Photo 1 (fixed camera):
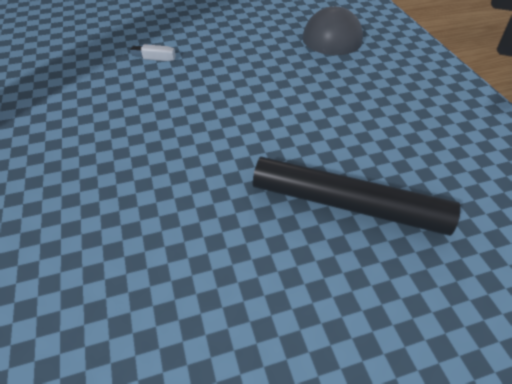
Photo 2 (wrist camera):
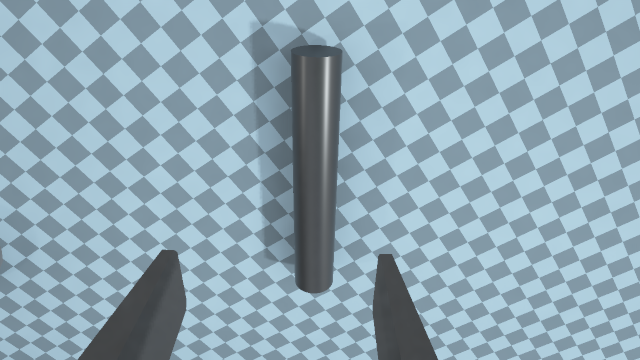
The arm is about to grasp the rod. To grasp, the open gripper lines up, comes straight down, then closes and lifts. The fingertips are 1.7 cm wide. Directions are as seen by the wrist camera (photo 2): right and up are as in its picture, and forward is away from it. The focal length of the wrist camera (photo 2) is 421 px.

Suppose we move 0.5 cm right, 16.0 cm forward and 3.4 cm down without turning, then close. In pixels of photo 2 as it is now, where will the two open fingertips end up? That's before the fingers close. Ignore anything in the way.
(279, 271) and (348, 272)

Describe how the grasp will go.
It's held firmly, and lifts cleanly.

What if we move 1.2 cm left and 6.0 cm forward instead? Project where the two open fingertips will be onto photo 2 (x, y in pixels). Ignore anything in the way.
(204, 238) and (320, 240)

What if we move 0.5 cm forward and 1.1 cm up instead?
(190, 220) and (372, 224)

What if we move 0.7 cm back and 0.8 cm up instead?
(170, 243) and (379, 247)

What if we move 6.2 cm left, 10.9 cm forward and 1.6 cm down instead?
(125, 258) and (212, 260)

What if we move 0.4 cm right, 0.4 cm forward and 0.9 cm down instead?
(205, 313) and (389, 317)

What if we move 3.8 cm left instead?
(5, 277) and (198, 280)

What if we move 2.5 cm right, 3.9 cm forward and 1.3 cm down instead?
(305, 290) and (439, 293)

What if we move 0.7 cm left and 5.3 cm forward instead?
(213, 241) and (334, 243)
